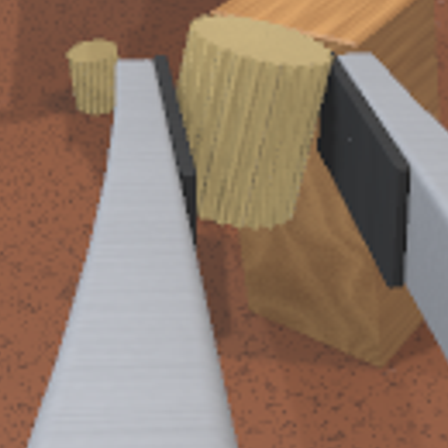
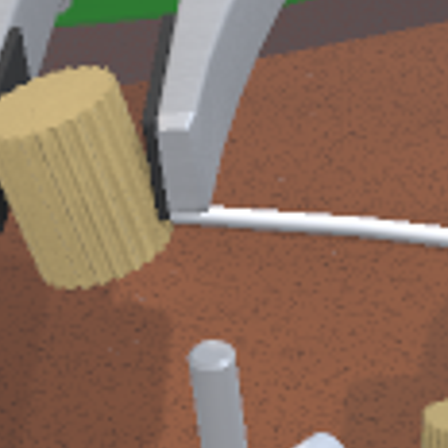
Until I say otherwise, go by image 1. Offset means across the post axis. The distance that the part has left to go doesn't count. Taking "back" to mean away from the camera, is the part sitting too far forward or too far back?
too far back
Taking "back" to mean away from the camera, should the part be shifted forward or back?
forward
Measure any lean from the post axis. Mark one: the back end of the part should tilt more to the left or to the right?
left
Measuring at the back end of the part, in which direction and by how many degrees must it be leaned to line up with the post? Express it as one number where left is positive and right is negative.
+13°
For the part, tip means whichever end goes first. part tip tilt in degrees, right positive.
-13
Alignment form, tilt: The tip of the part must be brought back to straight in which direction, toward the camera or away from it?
The tip must be brought back 6° toward the camera.
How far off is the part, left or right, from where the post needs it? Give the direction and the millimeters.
9.7 mm right
